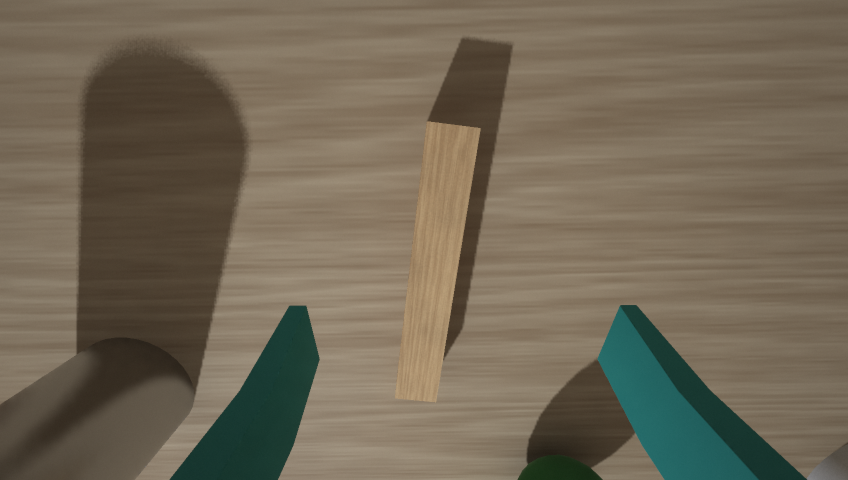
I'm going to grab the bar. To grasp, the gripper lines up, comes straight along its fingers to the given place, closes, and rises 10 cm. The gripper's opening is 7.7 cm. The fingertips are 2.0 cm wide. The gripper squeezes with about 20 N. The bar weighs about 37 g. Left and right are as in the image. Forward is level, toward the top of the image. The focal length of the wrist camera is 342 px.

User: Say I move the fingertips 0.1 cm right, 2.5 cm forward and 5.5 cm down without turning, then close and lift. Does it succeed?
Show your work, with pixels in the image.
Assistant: Open fingertips: (351, 198) and (548, 198)
Their height above the table: 3.2 cm
Way in: clear.
Between the pads: nothing. They close 0.8 cm short of it.
Answer: No.
